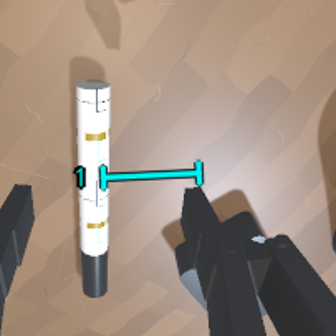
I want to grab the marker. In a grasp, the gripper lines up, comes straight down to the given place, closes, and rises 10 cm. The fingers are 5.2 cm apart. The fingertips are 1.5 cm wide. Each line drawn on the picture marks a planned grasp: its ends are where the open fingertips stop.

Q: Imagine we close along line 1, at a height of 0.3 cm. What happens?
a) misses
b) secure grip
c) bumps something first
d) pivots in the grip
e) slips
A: c
